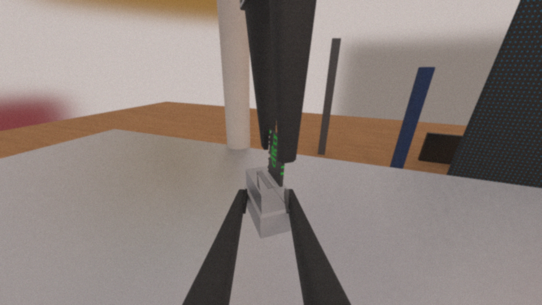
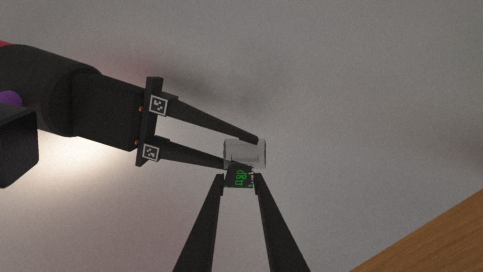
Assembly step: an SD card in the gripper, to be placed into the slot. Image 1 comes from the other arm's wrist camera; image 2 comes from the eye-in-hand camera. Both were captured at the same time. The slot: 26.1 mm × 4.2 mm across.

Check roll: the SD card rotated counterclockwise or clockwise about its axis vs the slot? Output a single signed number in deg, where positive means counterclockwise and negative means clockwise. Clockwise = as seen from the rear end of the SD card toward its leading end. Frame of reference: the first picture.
0
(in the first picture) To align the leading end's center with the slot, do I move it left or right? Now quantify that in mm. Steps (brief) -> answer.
Leading end at [274, 178], slot at [265, 178]
Gap along the axis ≈ 0.8 mm
Pushed straight in, it lands at [274, 179]
Its miss has a component of 9.4 px right
Scale that way ≈ 1.42 px/mm
Offset = 9.4 / 1.42 = 6.6 mm
Answer: 6.6 mm left
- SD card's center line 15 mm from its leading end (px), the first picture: [275, 158]
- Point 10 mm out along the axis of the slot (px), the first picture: [264, 165]
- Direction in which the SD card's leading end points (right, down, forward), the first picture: [-0.05, 0.92, 0.38]
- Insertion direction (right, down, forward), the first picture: [0.00, 0.94, 0.35]
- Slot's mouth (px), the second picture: [244, 160]
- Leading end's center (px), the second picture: [241, 166]
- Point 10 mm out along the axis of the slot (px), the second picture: [244, 165]
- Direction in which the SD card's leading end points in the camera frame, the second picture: [0.08, -0.37, 0.93]
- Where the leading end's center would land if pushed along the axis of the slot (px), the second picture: [241, 165]
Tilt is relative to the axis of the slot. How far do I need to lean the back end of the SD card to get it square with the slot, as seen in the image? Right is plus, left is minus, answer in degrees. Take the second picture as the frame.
3°
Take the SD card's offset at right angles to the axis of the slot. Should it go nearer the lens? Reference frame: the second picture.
Yes
